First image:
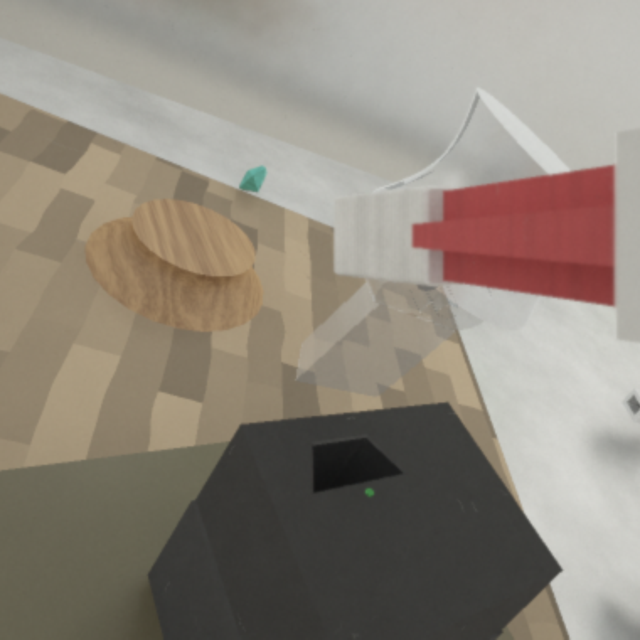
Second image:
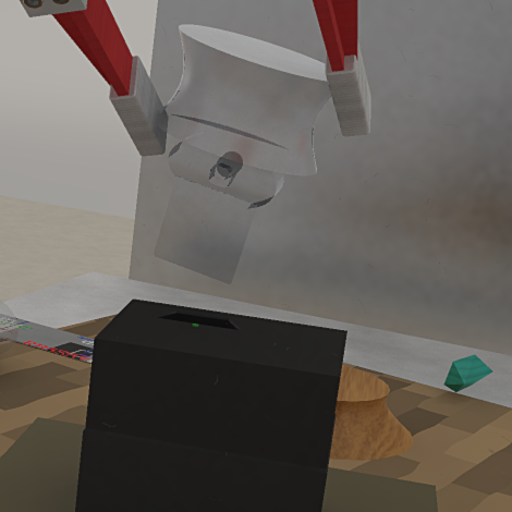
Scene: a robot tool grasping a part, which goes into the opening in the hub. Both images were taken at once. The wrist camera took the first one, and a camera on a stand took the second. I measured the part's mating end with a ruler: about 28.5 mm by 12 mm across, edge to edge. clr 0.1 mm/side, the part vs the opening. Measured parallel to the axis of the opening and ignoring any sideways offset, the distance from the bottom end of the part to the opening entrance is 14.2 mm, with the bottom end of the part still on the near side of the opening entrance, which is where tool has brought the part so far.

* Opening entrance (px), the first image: (351, 459)
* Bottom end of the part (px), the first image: (331, 370)
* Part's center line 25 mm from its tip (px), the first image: (398, 310)
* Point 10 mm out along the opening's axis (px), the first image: (370, 433)
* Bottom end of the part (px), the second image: (196, 265)
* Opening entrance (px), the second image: (199, 319)
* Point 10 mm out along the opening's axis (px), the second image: (203, 289)
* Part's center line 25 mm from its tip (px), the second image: (217, 198)
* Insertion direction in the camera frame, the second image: [-0.10, 0.96, 0.26]
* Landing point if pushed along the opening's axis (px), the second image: (191, 305)
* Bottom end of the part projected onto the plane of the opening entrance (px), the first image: (306, 408)
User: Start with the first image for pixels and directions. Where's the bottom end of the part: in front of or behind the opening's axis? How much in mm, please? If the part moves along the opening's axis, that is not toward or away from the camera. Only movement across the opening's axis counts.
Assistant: Behind, 5.9 mm
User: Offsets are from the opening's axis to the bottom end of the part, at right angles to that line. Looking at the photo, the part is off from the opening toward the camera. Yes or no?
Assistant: No
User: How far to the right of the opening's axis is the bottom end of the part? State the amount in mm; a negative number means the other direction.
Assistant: -17.0
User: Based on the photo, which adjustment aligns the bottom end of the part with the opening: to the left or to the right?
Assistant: Right
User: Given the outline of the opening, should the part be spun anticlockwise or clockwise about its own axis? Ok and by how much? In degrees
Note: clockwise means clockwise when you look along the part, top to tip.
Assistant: Anticlockwise, 5°
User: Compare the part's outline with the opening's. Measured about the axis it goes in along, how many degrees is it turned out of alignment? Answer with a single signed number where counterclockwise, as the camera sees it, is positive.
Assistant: -5 degrees
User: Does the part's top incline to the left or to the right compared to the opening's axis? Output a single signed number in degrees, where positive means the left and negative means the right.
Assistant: -13
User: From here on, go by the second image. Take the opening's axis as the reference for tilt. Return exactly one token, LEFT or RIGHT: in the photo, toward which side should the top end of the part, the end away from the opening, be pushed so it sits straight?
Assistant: LEFT
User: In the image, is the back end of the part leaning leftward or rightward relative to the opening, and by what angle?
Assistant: Rightward, 10°
